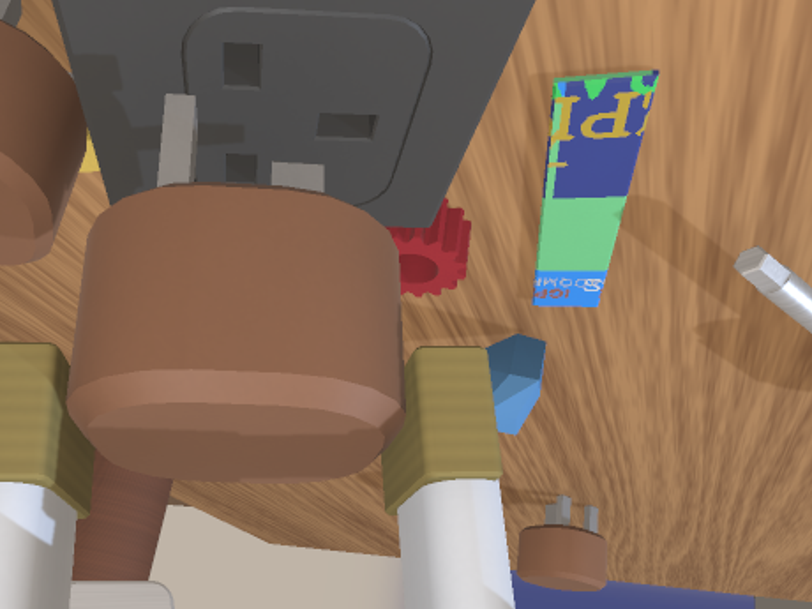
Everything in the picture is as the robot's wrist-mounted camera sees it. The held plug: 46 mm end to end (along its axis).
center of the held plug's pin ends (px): (249, 166)
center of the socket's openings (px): (299, 126)
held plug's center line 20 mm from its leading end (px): (244, 278)
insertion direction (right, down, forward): [-0.02, -0.95, 0.32]
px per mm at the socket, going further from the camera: 4.6
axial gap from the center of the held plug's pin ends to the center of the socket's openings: 8 mm
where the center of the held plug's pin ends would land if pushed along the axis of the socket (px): (249, 125)
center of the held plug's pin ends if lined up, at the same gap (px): (301, 167)
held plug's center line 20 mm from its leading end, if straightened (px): (249, 278)
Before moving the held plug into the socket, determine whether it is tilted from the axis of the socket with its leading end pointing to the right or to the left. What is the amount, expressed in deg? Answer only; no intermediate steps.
2 degrees right
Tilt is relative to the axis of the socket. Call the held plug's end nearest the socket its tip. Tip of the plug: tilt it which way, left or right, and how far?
2° to the left
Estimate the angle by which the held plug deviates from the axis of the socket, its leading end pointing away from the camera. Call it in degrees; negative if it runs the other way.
0
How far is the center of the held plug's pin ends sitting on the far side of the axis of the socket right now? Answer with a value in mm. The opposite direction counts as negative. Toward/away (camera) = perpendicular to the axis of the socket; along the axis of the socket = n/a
0
